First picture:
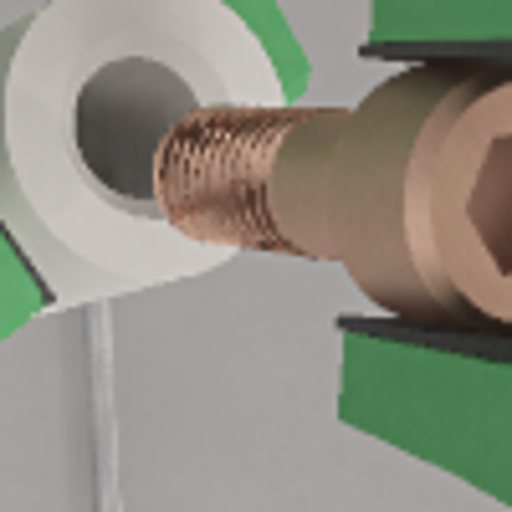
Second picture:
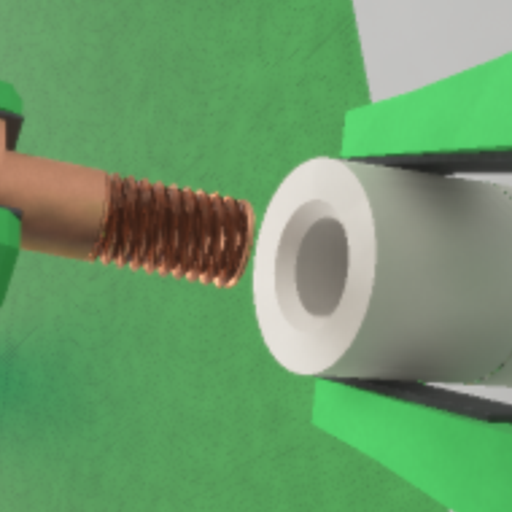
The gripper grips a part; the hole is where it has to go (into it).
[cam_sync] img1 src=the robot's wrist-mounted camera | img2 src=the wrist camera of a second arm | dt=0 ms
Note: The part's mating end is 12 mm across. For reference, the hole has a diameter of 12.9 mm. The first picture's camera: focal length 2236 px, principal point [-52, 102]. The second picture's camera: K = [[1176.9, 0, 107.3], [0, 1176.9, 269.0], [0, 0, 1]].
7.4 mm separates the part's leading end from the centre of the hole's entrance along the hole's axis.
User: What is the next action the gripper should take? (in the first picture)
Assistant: Tilt the part's back end 12 deg toward the top of the picture, pivoting on its tip. Shift the part 5.9 mm toward the top of the picture. Then push it straight in.
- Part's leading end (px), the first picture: [211, 173]
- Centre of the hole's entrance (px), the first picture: [149, 123]
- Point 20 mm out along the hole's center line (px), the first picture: [257, 79]
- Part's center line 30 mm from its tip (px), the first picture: [415, 191]
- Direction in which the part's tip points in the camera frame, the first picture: [-0.39, -0.01, 0.92]
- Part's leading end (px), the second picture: [238, 244]
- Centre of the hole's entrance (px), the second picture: [309, 265]
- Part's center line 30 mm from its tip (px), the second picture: [11, 199]
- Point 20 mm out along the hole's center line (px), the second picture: [168, 250]
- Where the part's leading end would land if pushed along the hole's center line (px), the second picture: [287, 250]
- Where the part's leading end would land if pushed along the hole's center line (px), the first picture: [173, 186]
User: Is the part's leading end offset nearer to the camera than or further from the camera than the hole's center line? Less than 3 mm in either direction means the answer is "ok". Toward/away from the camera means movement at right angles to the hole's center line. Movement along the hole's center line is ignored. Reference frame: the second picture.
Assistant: Further
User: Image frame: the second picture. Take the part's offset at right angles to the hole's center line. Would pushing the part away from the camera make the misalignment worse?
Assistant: Yes
